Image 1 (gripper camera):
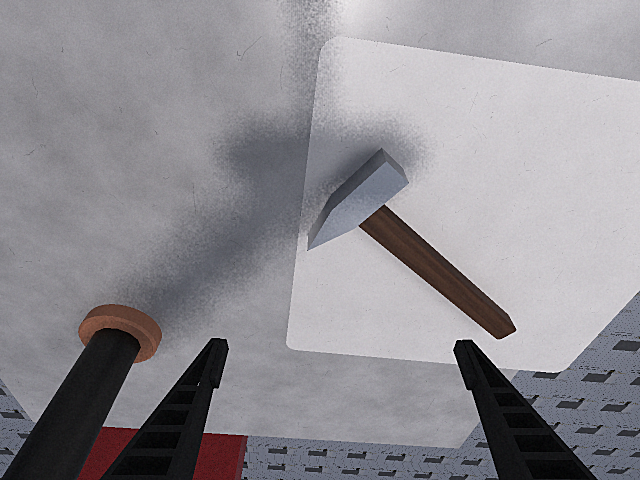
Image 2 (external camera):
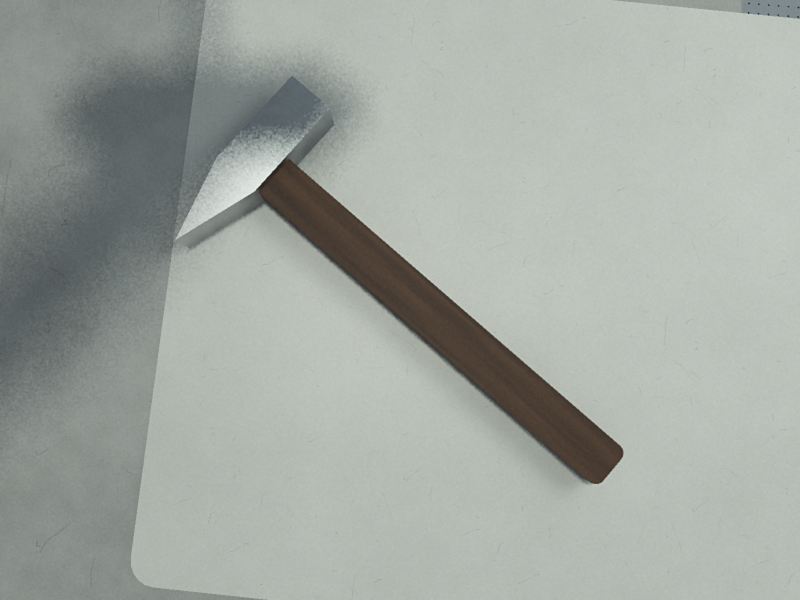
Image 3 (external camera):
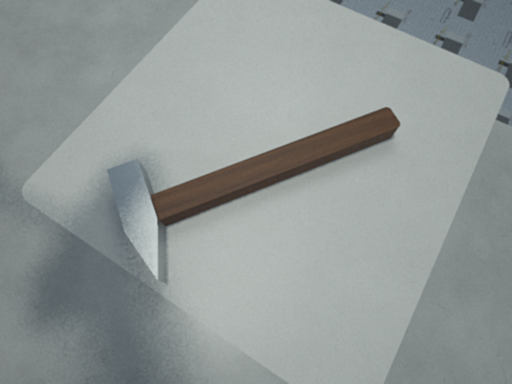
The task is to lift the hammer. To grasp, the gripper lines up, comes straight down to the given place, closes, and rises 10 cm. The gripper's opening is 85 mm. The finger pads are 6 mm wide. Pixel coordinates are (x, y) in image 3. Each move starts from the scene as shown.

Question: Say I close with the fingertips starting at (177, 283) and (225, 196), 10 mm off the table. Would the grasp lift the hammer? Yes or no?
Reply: No

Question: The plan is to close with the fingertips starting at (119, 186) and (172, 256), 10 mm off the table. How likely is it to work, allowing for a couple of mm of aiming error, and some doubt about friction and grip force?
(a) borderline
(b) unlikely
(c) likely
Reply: b
